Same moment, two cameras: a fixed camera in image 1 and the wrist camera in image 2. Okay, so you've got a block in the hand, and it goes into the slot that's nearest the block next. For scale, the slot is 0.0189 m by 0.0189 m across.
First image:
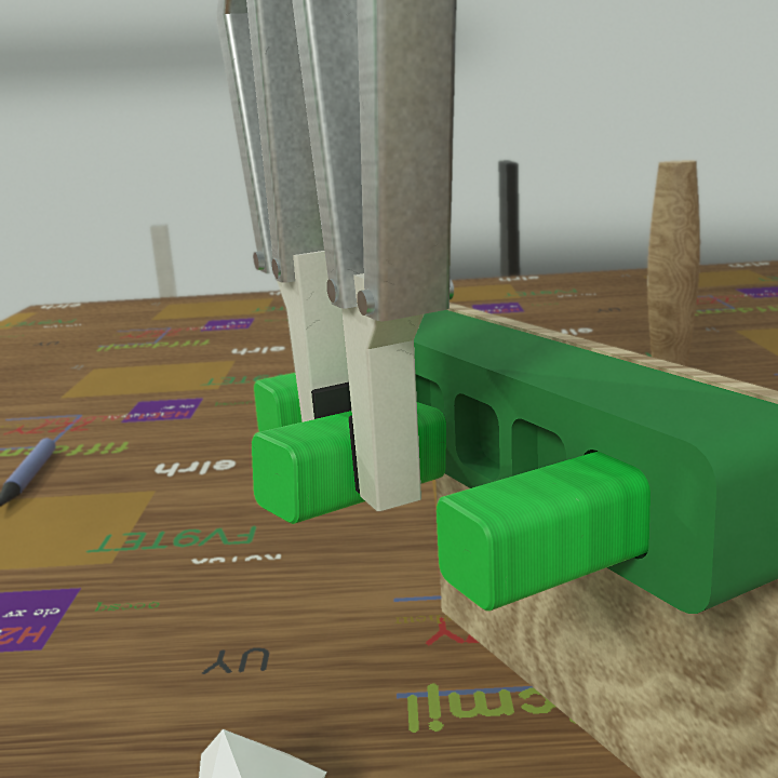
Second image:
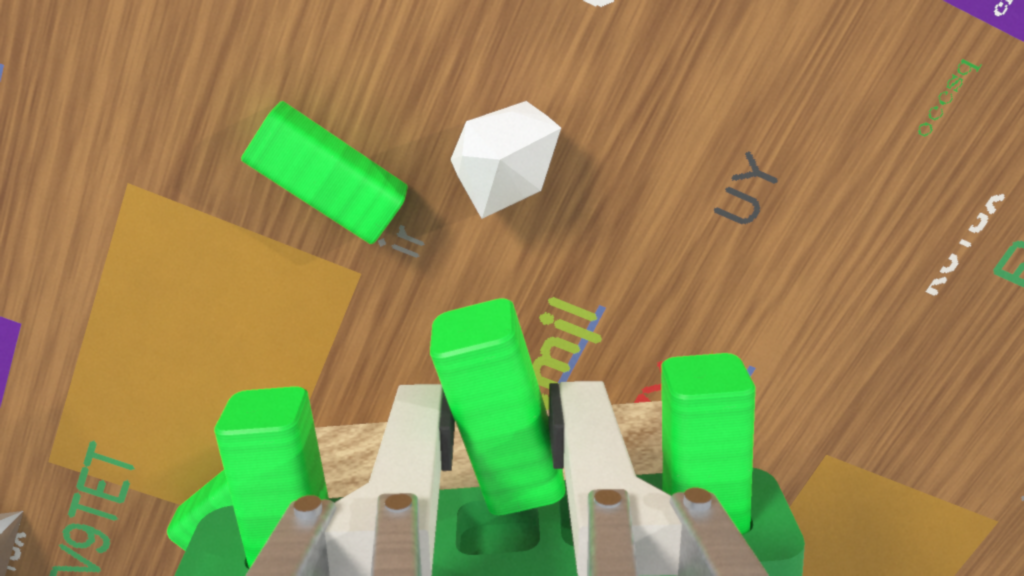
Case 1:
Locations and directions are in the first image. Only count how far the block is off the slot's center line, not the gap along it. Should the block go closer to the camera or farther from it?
Closer

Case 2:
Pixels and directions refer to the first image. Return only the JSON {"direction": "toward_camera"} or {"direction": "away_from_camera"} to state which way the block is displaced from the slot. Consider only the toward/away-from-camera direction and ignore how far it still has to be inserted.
{"direction": "away_from_camera"}

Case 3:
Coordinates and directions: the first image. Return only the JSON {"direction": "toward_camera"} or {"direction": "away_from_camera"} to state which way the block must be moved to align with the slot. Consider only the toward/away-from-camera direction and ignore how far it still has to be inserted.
{"direction": "toward_camera"}

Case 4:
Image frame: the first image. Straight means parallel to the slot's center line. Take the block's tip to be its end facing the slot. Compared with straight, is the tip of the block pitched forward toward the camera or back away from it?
The tip is pitched back away from the camera.

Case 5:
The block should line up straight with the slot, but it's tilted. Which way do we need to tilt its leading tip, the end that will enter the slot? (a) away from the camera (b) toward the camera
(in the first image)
b

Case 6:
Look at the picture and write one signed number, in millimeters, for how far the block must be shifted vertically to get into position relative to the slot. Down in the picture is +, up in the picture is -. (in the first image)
+2.9 mm

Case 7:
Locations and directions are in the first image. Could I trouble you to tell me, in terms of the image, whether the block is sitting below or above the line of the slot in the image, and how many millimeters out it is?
Above, 2.9 mm
